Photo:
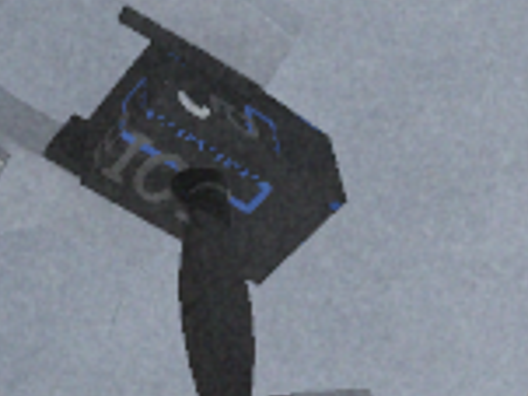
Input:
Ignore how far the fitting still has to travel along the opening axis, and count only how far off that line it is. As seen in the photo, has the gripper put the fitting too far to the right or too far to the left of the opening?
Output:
It has put it too far to the right.
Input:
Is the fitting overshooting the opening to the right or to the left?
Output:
right
